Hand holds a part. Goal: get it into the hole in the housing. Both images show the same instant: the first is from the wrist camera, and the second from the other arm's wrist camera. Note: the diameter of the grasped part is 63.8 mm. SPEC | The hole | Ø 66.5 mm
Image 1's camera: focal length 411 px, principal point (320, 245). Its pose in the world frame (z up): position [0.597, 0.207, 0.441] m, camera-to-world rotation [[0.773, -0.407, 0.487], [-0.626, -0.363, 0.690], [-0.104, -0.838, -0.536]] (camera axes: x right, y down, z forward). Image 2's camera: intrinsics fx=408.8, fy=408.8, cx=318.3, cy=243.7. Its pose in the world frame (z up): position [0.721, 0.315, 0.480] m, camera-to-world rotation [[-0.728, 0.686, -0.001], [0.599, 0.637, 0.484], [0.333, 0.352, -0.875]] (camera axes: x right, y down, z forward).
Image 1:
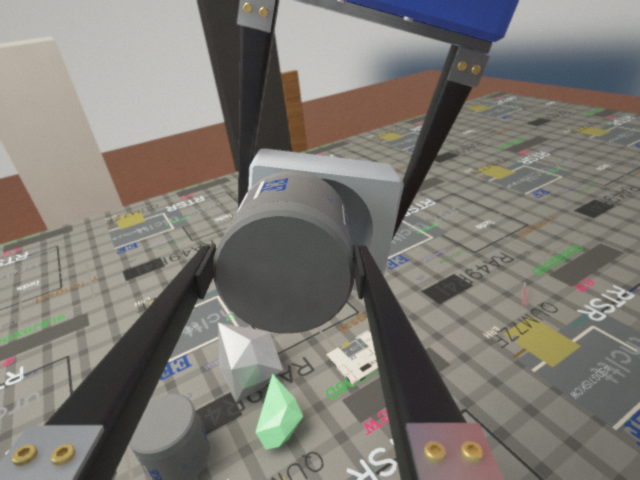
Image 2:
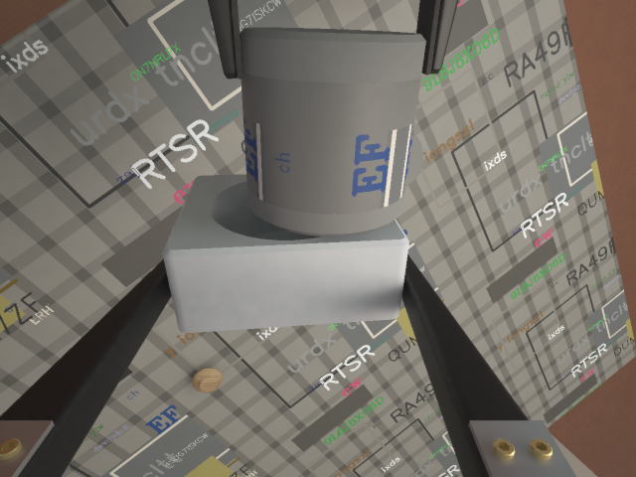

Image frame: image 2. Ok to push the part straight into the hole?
No. Shift the part 15.1 mm to the left and 3.3 mm further from the camera. Then guide it straight in.
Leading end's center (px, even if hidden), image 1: (293, 223)
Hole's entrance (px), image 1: (317, 232)
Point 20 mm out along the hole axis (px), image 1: (317, 246)
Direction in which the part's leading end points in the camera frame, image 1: [0.01, -0.43, 0.90]
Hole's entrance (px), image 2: (289, 202)
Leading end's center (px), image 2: (325, 203)
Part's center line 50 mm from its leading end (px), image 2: (330, 75)
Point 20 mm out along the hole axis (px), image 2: (288, 156)
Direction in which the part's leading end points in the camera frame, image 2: [-0.03, 0.88, 0.48]
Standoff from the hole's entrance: 1.0 mm
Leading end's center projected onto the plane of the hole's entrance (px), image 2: (325, 205)
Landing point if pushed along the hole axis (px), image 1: (293, 222)
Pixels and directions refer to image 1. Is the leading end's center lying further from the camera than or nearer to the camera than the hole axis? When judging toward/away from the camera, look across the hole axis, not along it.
Nearer
